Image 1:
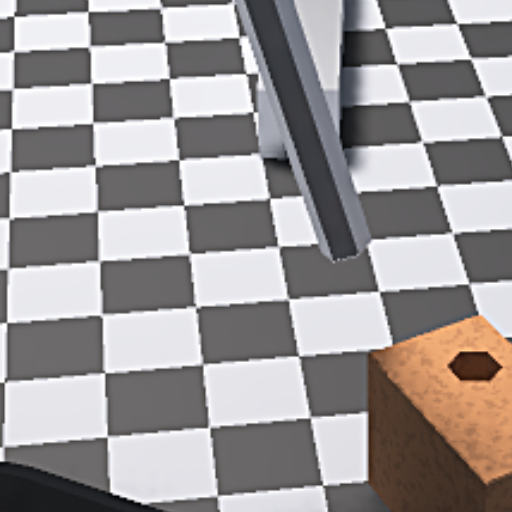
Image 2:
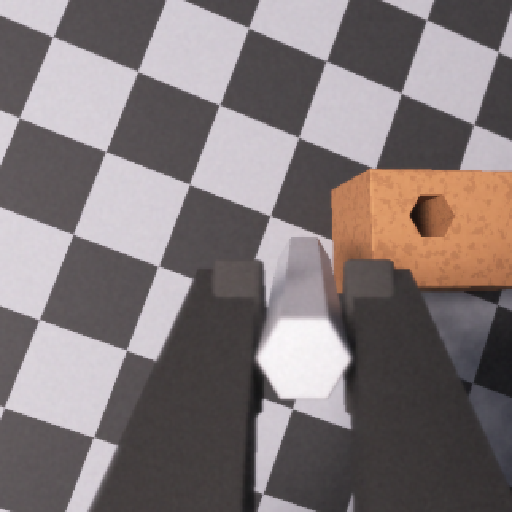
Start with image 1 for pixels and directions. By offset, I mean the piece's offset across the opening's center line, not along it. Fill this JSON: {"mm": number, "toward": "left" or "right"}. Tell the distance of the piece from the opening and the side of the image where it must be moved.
{"mm": 25, "toward": "right"}
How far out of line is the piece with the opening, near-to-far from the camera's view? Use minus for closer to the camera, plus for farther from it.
+22 mm
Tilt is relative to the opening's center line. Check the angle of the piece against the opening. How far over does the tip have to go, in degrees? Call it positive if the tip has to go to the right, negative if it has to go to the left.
-17°
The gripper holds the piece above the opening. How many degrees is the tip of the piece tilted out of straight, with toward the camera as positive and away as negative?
+5°
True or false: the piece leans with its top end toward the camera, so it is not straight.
False
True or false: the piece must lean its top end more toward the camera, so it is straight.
True
